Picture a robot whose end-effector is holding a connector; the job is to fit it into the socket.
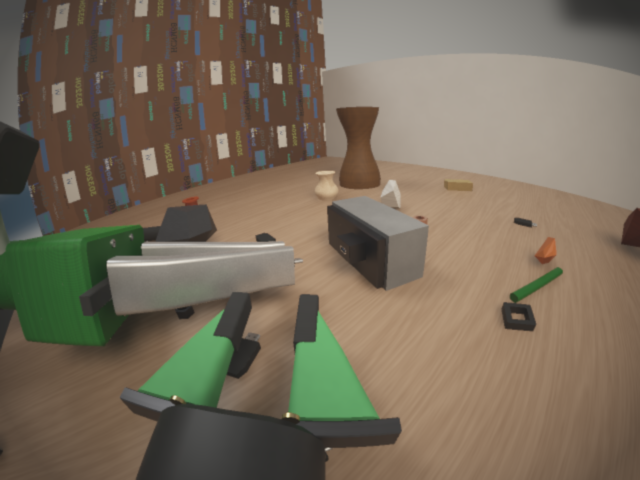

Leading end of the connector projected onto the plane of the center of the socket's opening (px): [342, 249]
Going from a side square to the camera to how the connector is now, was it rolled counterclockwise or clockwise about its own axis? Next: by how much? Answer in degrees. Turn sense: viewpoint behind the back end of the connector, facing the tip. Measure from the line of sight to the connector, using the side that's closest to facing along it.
Can't tell exactly from this view: somewhere between 34 deg clockwise and 5 deg counterclockwise. I'd look again from closer, or from another side.
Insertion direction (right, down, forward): [0.92, -0.20, 0.35]
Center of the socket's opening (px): [343, 249]
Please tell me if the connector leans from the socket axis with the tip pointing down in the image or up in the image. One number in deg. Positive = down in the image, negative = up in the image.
5
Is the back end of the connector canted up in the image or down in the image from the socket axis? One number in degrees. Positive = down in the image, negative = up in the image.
-5
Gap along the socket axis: 32 mm
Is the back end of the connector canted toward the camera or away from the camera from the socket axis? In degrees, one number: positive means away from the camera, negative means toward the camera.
-5
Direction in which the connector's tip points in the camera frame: [0.90, -0.11, 0.41]
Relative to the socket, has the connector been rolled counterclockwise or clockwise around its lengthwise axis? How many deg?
Can't tell exactly from this view: somewhere between 10 deg counterclockwise and 49 deg counterclockwise. A closer look or another angle would help.
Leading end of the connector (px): [301, 260]
